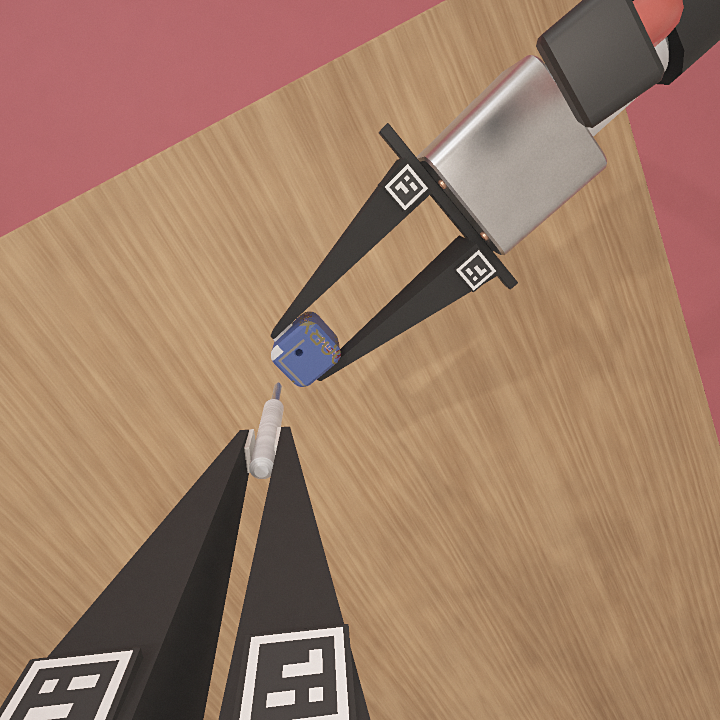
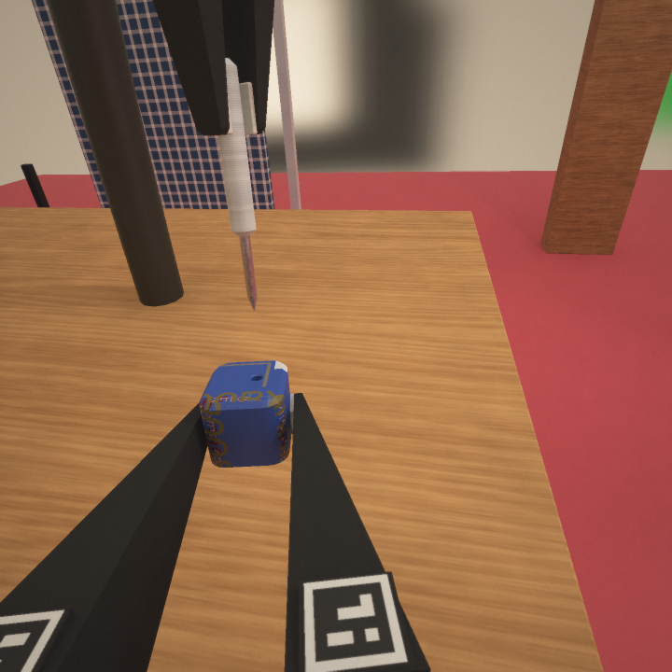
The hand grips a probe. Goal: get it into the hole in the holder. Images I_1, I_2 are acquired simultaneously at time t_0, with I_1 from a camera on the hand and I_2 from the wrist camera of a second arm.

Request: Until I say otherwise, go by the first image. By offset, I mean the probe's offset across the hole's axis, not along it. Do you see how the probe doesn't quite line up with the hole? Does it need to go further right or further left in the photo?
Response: It needs to go further right.
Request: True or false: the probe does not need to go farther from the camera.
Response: True
